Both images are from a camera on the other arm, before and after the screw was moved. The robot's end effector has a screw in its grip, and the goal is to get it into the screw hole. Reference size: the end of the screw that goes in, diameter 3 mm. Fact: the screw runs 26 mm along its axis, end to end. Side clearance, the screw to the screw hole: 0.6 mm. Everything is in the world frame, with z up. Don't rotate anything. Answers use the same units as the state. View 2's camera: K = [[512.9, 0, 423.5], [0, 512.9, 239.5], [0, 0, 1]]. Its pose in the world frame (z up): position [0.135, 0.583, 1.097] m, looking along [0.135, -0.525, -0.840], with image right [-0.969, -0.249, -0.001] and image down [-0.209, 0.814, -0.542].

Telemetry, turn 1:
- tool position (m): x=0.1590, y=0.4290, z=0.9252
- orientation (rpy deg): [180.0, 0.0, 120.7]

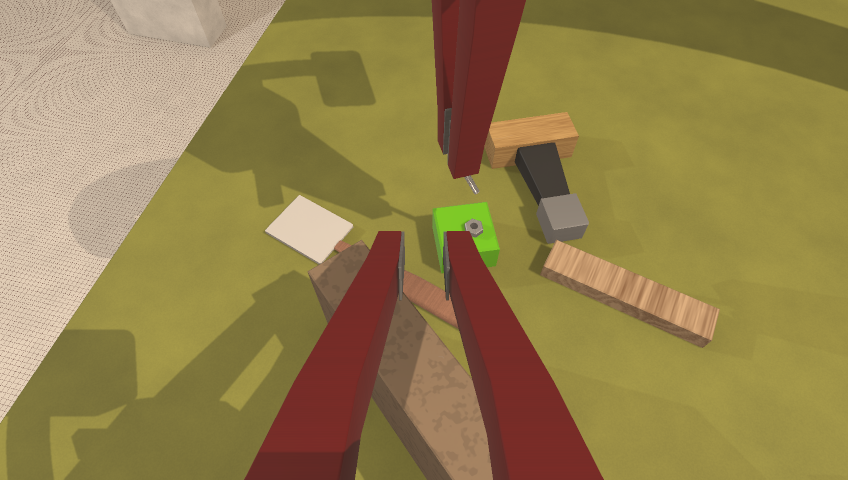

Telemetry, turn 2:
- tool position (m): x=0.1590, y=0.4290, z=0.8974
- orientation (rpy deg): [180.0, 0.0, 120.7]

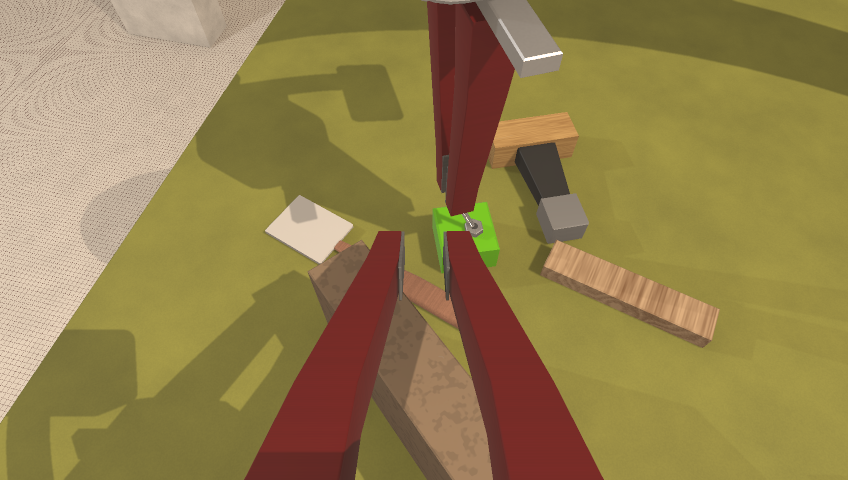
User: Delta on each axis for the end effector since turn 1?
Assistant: x=0.0000, y=0.0000, z=-0.0278
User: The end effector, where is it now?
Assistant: x=0.1590, y=0.4290, z=0.8974
